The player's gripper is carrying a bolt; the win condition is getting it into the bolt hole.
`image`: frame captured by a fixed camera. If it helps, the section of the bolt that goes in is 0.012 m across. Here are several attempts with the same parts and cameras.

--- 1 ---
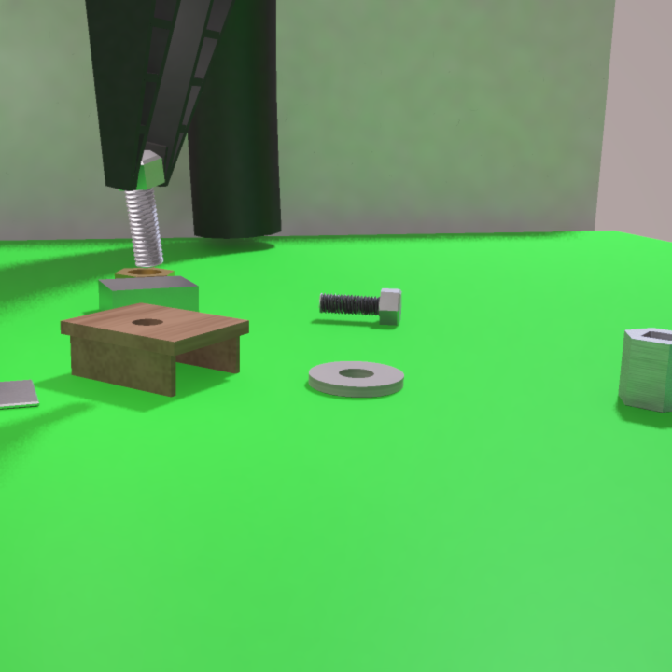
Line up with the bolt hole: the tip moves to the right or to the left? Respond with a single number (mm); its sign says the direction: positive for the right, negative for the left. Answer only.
-1.4

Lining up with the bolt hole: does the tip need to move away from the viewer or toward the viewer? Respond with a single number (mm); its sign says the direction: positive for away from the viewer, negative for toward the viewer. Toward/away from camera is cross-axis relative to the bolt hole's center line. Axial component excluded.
+8.4

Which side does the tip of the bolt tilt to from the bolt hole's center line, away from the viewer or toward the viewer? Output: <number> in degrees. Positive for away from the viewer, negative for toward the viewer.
+11
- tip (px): (149, 263)
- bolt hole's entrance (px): (147, 322)
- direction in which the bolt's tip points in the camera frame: [0.05, 0.90, 0.43]

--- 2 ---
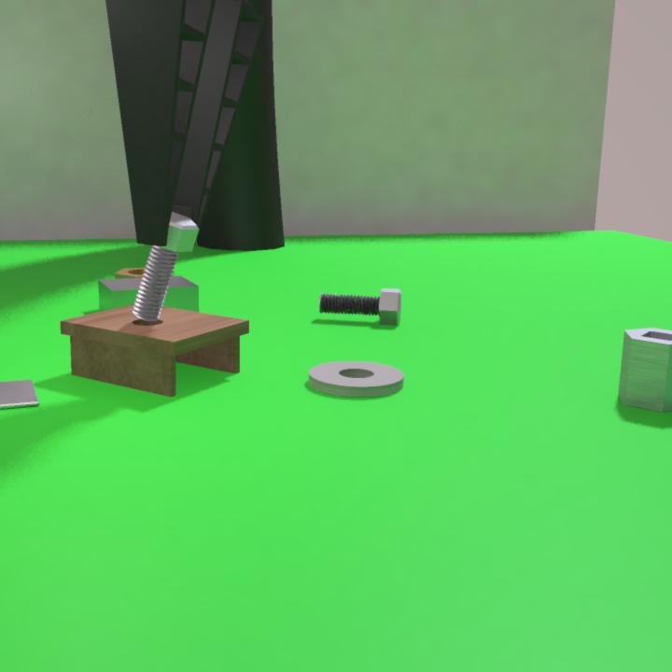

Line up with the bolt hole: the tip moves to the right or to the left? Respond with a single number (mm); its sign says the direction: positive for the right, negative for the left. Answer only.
+1.1

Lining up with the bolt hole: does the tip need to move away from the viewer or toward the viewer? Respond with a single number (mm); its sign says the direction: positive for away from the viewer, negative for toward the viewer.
+1.7

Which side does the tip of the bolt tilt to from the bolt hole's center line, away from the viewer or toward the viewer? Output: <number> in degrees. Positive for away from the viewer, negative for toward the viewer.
+9
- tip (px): (144, 316)
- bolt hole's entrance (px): (147, 322)
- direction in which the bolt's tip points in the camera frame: [-0.34, 0.89, 0.31]

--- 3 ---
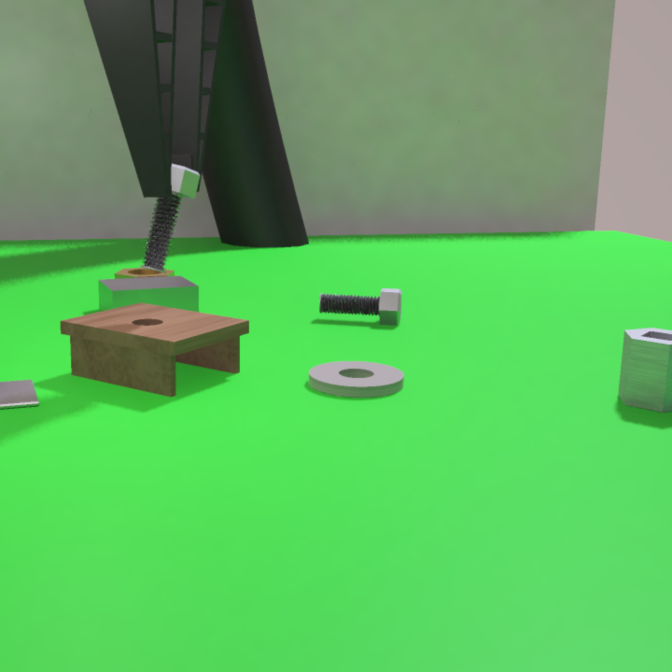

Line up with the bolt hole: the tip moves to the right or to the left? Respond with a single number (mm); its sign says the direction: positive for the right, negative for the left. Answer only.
-2.6

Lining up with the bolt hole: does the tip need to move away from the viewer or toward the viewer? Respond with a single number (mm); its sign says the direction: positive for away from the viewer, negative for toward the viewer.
-4.8

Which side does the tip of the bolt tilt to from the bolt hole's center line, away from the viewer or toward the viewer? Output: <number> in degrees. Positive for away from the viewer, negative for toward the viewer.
-10
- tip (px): (152, 270)
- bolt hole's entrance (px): (147, 322)
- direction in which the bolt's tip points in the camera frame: [-0.23, 0.97, 0.02]

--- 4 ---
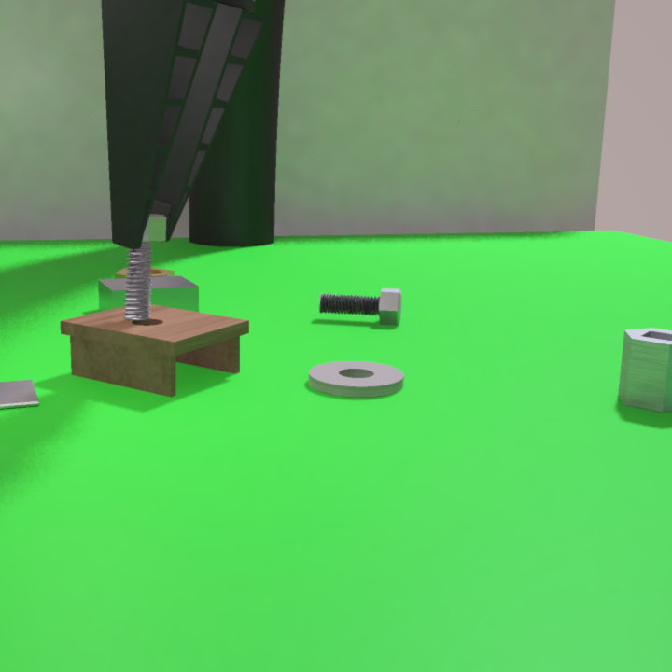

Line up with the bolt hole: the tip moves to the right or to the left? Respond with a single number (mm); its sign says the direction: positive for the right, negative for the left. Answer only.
+4.4

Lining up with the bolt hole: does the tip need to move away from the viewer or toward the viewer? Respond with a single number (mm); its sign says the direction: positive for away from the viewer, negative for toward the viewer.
-2.4

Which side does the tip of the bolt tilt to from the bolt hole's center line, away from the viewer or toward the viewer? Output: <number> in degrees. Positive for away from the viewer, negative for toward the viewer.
-6
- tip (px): (137, 319)
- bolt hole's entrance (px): (147, 322)
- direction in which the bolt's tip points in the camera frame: [-0.06, 0.99, 0.11]

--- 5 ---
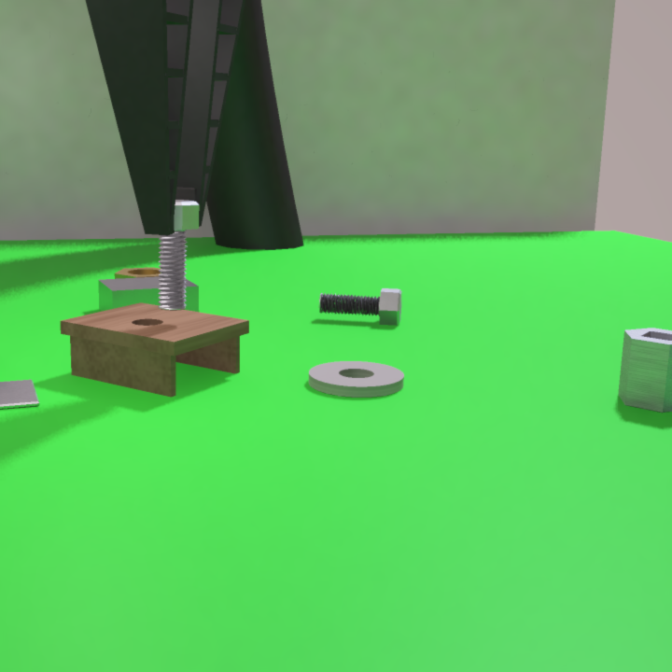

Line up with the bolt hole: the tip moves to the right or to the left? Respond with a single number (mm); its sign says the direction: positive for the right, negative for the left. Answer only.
-10.5

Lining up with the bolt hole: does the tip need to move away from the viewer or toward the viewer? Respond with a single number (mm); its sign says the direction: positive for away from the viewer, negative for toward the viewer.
+6.0

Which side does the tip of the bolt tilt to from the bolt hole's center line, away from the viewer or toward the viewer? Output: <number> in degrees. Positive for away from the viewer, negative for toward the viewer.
-2
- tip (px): (172, 308)
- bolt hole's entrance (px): (147, 322)
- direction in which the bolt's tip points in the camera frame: [-0.04, 0.98, 0.19]
